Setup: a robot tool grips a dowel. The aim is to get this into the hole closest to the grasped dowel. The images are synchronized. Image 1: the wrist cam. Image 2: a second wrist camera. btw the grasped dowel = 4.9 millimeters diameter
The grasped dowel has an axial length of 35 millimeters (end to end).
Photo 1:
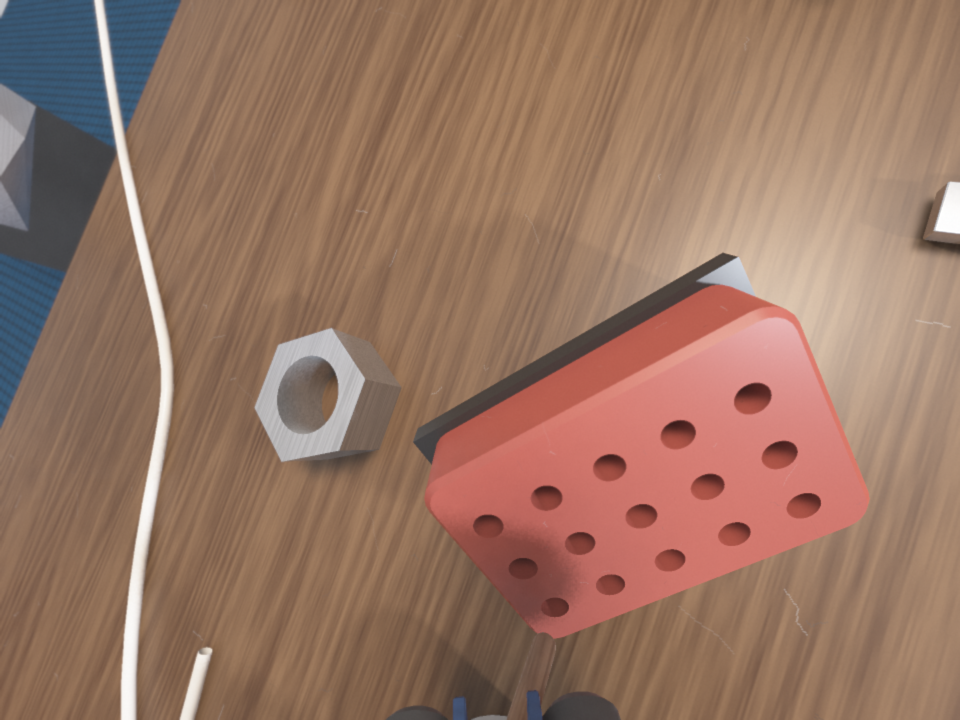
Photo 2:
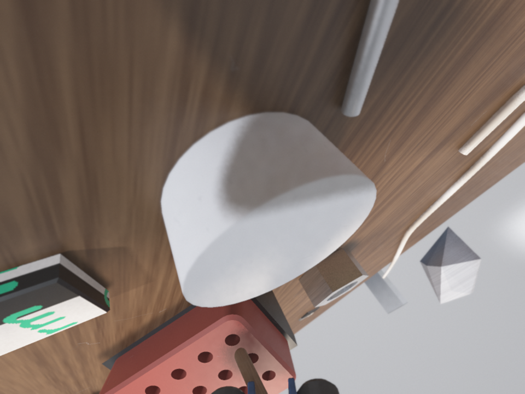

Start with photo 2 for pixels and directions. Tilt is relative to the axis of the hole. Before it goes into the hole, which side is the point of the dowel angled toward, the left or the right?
It's angled toward the left.
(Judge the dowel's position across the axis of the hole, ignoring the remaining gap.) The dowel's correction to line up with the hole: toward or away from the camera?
Away
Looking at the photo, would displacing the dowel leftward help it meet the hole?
Yes
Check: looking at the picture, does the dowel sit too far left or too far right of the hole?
Too far right
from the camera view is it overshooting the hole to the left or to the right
to the right
